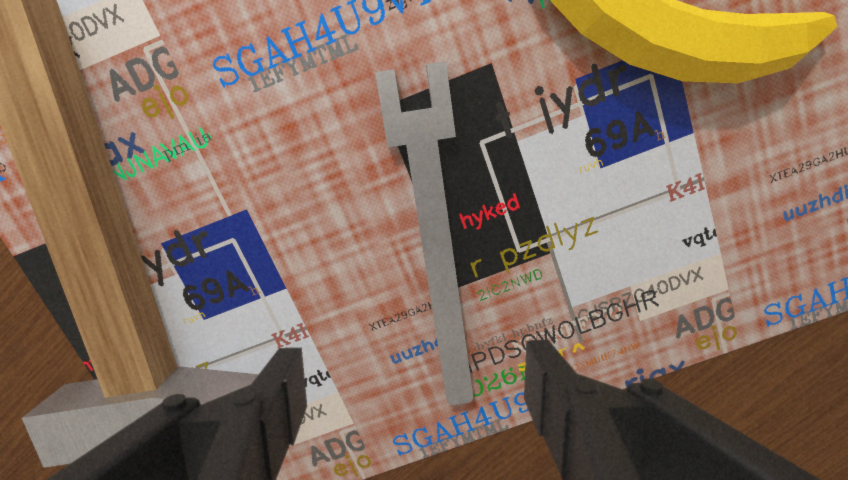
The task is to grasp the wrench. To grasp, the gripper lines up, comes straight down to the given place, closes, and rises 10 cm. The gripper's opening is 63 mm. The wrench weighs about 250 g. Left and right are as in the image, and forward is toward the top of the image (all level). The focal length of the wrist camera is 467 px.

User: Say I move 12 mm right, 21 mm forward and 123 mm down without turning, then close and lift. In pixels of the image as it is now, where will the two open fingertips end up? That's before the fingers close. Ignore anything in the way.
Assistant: [374, 215] and [493, 212]

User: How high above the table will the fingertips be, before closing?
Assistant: 7 mm

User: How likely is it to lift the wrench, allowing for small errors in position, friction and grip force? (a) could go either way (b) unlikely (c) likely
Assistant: c
